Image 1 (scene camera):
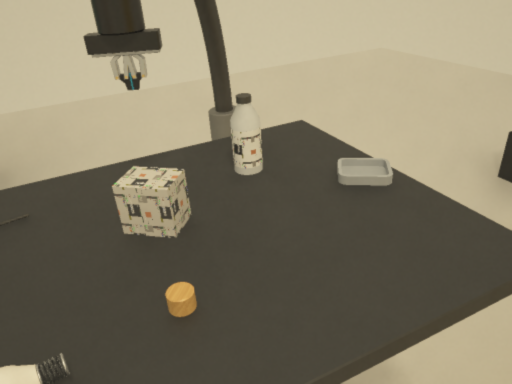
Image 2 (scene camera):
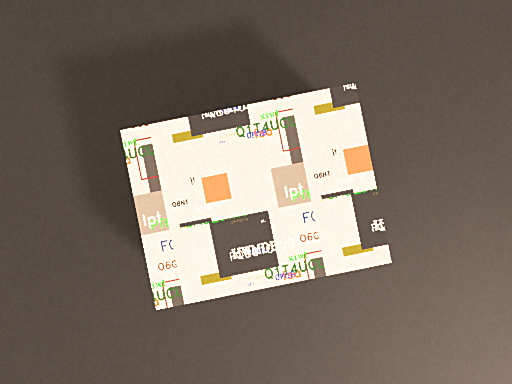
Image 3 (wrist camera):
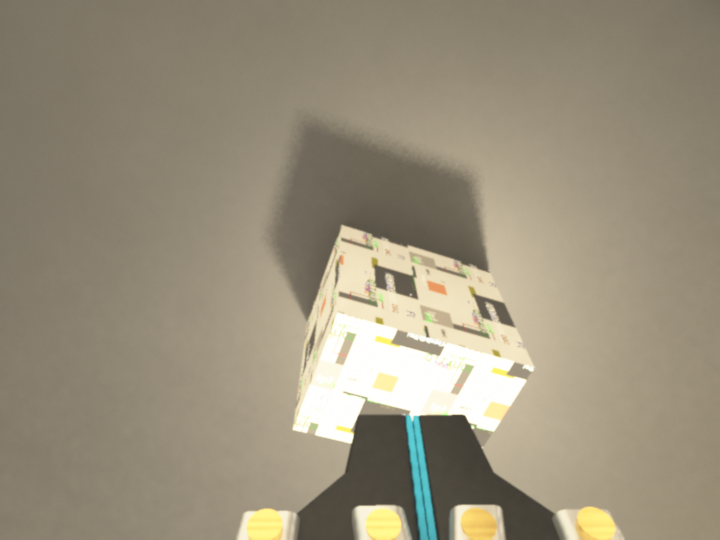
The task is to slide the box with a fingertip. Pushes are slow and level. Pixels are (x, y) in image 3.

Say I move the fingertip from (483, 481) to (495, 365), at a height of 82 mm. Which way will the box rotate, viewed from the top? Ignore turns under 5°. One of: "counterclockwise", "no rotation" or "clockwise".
counterclockwise
